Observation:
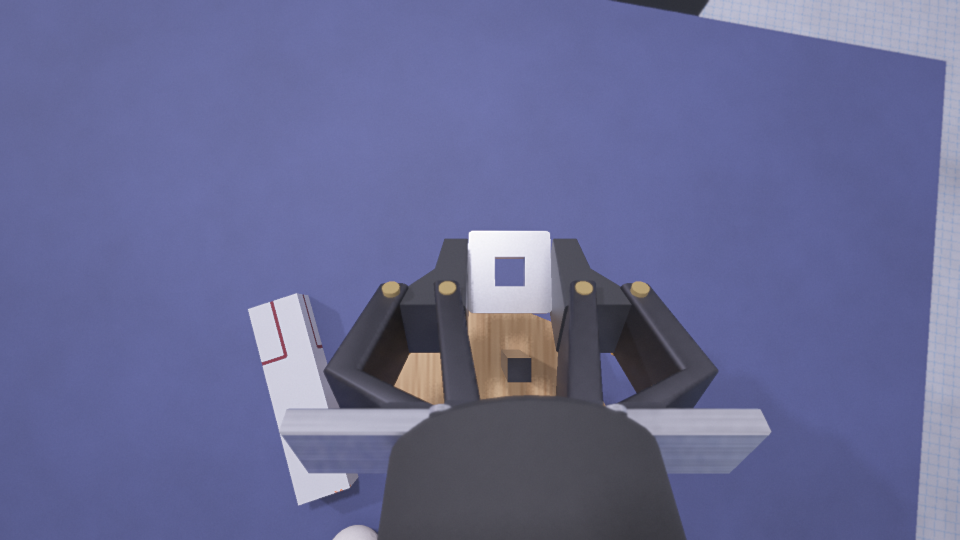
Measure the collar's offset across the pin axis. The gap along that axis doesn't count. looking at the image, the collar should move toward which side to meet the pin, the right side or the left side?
the right side
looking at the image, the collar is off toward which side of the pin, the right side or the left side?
the left side
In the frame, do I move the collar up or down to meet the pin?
down
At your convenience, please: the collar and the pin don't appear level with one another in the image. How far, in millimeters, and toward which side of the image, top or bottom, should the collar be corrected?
Toward the bottom, 31.6 mm
